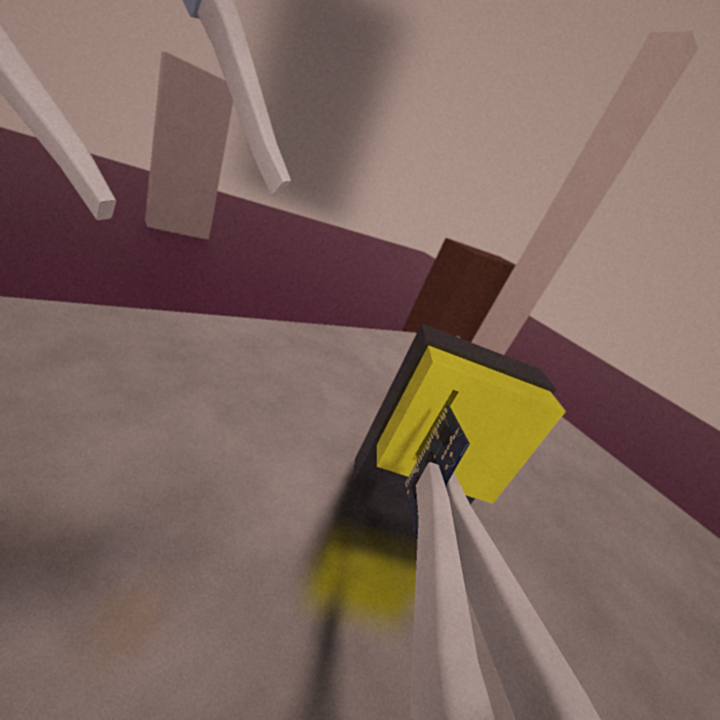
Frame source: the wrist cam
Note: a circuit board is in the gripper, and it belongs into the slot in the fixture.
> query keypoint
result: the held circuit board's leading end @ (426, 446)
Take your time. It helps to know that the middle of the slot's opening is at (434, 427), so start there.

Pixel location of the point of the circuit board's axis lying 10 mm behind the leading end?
(430, 458)
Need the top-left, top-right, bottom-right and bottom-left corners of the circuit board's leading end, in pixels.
(446, 405), (449, 406), (408, 483), (405, 482)
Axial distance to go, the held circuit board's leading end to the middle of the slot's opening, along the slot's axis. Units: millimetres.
15.2 mm
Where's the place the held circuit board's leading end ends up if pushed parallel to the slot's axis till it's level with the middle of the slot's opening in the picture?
(423, 425)
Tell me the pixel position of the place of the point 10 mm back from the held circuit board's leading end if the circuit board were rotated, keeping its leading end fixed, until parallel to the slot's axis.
(428, 461)
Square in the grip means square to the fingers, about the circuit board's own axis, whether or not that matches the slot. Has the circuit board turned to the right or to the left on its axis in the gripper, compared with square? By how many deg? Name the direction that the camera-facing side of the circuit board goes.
0 degrees
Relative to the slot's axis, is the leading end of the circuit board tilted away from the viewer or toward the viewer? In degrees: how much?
Away, 7 degrees
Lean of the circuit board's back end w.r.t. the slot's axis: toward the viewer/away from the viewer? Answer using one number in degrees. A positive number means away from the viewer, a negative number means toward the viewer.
-7
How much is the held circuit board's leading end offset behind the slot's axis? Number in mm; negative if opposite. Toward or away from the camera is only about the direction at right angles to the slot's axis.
-2.1
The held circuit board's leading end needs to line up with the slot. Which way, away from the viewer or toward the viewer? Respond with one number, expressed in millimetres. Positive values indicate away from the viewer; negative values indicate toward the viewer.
+2.1
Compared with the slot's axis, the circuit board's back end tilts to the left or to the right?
Right
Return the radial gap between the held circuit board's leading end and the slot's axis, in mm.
5.7 mm
